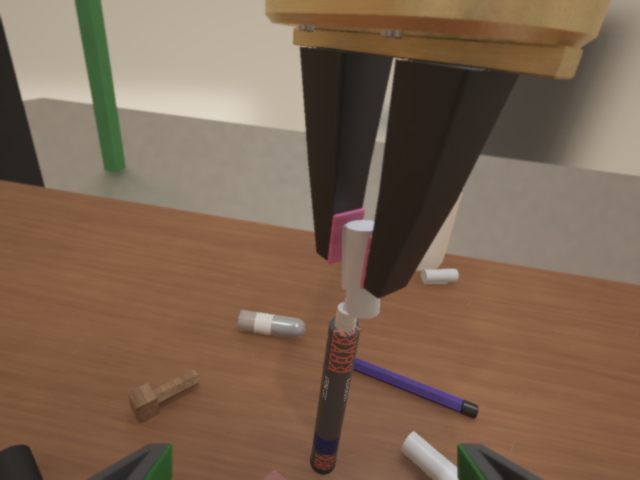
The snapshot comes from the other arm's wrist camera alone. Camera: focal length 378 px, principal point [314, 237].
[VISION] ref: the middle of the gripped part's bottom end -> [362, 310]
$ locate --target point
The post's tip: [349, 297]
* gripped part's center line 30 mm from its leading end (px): [364, 239]
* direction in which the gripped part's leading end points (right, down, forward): [0.02, 0.94, 0.33]
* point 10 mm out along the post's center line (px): [352, 277]
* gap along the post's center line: 3.9 mm
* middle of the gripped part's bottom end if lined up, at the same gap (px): [350, 289]
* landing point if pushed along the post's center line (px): [361, 317]
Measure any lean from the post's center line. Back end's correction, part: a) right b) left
a
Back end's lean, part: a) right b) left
b
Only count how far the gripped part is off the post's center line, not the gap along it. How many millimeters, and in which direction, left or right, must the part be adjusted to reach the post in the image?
6.2 mm, left
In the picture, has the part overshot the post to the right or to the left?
It has overshot to the right.
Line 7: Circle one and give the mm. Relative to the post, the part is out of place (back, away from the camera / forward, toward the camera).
Forward, toward the camera, 12.5 mm
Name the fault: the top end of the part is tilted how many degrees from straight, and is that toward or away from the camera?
7.3 degrees away from the camera
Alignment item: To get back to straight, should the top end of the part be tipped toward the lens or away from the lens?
The top end should be tipped 7.3° toward the lens.
